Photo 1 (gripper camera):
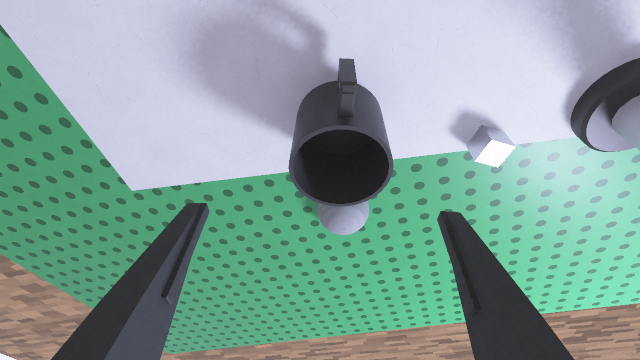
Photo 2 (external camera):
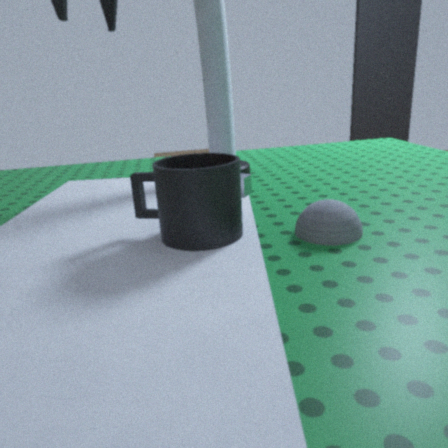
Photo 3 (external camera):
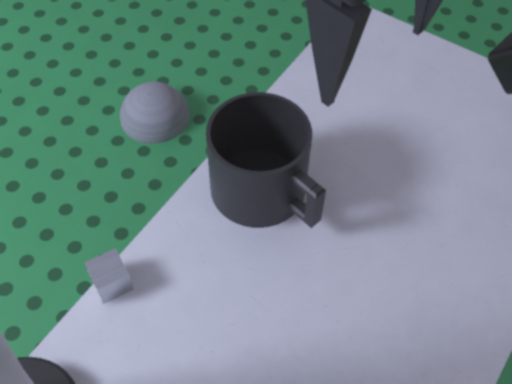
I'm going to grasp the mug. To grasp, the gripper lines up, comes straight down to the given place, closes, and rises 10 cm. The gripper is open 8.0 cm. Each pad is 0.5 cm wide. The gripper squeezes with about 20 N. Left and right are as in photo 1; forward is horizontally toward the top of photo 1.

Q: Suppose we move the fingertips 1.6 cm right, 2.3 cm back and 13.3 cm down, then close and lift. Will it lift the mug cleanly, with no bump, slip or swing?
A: No

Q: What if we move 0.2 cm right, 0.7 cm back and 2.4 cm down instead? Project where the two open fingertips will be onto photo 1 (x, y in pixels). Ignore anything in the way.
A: (233, 178) and (423, 184)

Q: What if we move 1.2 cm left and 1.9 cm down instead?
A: (191, 171) and (394, 178)
